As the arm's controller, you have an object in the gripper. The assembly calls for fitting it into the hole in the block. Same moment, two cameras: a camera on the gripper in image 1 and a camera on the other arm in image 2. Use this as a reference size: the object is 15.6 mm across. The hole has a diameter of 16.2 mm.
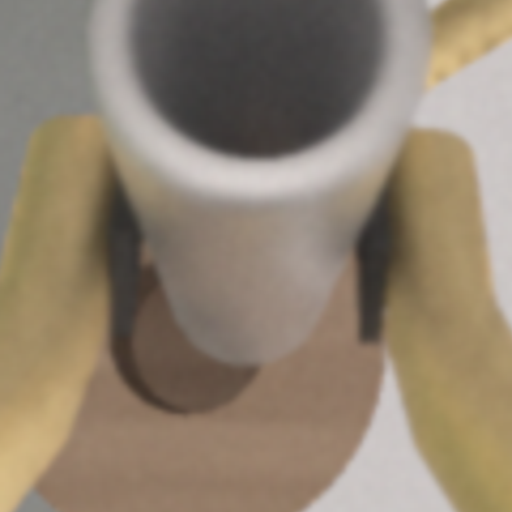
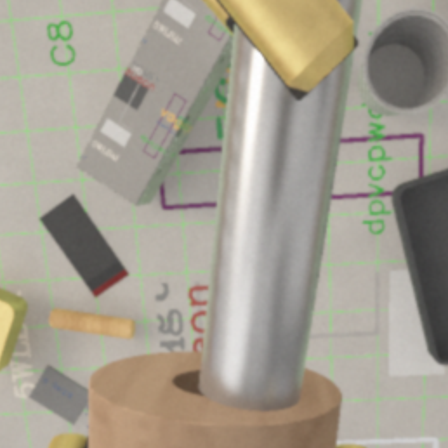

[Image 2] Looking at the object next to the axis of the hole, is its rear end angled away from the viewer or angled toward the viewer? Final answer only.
Toward
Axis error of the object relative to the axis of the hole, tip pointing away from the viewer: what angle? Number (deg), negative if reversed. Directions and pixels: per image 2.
3.6
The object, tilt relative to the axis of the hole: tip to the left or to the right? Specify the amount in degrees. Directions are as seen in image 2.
2.7° left
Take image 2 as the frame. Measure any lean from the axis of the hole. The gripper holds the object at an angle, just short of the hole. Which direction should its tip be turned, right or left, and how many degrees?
Right, 2.7 degrees
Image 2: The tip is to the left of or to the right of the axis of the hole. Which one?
Right
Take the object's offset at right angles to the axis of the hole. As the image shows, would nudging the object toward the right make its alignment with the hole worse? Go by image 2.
Yes
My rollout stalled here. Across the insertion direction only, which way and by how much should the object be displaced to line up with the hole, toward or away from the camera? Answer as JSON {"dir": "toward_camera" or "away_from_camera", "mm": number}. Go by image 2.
{"dir": "away_from_camera", "mm": 6}
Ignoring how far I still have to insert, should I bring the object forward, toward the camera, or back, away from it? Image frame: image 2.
I should bring it back.
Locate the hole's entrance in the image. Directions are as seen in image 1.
[188, 331]
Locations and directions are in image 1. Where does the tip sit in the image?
[247, 286]
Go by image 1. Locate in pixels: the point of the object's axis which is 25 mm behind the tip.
[249, 251]
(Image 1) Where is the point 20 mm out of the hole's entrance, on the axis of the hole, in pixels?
[167, 321]
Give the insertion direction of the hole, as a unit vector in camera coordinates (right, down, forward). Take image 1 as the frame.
[0.01, 0.23, 0.97]
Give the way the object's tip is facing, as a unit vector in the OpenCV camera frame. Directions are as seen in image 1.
[-0.06, 0.28, 0.96]
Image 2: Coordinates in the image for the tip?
[249, 390]
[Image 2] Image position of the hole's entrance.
[222, 382]
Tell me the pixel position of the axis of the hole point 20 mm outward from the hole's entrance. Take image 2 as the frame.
[230, 257]
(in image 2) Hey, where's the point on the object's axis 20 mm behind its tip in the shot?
[266, 260]
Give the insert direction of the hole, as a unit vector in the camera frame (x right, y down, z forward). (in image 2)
[-0.07, 0.96, 0.29]
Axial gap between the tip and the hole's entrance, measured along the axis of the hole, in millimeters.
1 mm
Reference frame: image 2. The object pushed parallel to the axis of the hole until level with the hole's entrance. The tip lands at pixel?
[249, 395]
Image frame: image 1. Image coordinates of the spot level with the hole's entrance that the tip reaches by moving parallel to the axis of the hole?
[248, 286]
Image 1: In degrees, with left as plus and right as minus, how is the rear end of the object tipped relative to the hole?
-3.6°
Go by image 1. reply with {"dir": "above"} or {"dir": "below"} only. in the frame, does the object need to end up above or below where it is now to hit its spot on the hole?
{"dir": "below"}
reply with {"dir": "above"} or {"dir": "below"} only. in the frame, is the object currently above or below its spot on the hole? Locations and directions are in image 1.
{"dir": "above"}
